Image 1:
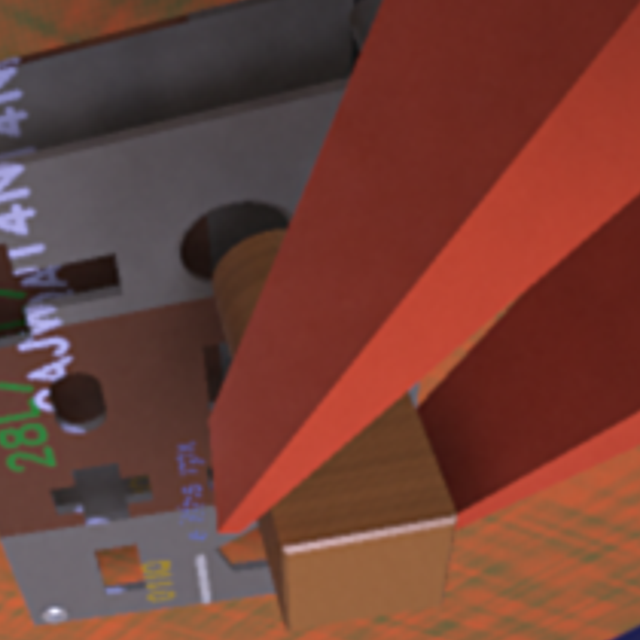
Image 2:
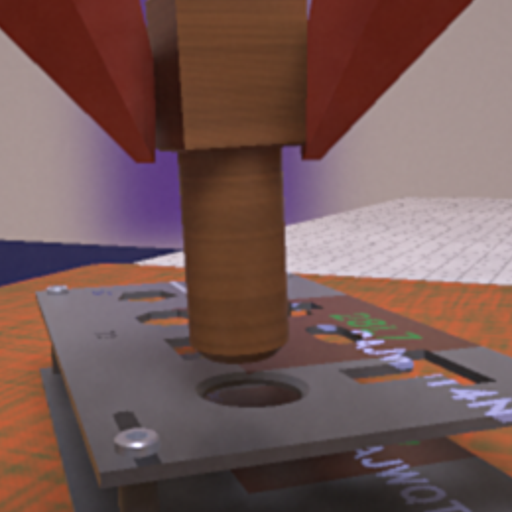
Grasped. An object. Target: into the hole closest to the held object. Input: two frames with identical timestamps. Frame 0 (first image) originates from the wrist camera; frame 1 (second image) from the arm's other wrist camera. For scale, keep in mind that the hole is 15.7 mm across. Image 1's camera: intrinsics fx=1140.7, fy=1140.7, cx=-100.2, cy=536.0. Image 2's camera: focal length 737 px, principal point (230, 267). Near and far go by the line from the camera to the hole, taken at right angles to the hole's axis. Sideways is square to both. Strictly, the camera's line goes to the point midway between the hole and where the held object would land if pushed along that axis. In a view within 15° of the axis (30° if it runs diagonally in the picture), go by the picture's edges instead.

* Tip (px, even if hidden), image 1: (265, 264)
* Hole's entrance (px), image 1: (236, 250)
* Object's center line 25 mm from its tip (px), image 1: (308, 398)
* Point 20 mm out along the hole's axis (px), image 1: (259, 353)
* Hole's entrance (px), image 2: (252, 388)
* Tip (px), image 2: (240, 352)
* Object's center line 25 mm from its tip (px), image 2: (231, 186)
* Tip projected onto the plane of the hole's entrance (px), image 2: (240, 395)
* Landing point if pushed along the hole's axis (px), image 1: (256, 230)
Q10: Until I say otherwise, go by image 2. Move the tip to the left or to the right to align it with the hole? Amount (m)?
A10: 0.0019 m right
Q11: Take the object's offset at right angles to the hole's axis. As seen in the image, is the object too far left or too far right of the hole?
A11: Too far left
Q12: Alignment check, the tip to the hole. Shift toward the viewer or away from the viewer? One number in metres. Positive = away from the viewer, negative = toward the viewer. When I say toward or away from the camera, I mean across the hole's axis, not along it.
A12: 0.0037
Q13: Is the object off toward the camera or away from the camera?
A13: toward the camera
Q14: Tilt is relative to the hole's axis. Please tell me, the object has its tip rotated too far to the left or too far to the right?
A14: Too far to the right.
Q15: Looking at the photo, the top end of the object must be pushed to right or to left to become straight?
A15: right
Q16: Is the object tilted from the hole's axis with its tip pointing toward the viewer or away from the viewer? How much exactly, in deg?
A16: 2° away
